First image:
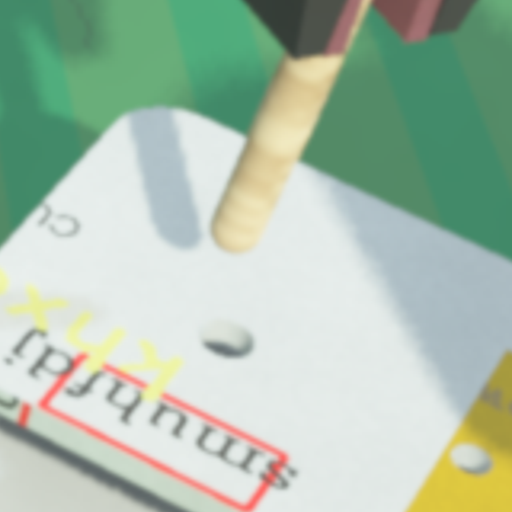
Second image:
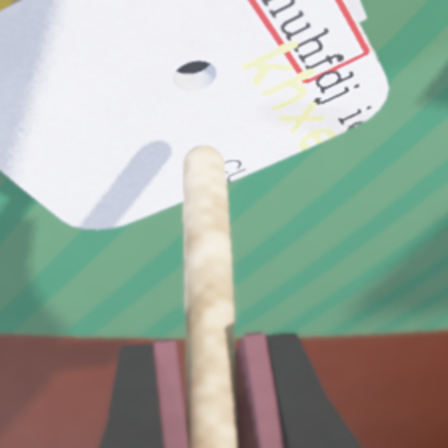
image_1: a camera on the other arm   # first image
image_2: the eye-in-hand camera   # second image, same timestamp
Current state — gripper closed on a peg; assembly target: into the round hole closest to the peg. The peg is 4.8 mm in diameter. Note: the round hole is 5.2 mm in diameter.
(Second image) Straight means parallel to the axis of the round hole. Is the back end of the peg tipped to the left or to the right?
left
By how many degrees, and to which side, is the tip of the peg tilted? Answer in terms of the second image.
6.0° to the right
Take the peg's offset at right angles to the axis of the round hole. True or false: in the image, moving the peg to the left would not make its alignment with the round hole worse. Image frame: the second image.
False
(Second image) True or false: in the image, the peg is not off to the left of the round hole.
False
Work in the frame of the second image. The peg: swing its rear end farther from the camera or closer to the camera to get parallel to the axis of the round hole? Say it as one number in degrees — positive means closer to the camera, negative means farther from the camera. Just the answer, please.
-2.0
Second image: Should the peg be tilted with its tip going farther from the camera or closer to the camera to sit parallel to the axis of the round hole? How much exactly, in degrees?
2.0° closer
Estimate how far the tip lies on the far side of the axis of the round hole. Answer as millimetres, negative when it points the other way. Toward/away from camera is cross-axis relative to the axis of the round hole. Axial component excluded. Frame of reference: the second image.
3.4
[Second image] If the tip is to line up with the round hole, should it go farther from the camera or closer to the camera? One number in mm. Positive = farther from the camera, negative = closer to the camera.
-3.4
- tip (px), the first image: [227, 247]
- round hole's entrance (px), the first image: [226, 338]
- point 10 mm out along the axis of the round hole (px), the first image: [254, 255]
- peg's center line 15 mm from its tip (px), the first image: [287, 114]
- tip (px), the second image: [202, 149]
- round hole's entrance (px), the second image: [195, 75]
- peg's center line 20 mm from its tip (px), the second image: [209, 309]
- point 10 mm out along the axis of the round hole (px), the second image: [209, 144]
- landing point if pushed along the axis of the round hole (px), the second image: [191, 96]
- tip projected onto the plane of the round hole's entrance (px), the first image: [206, 313]
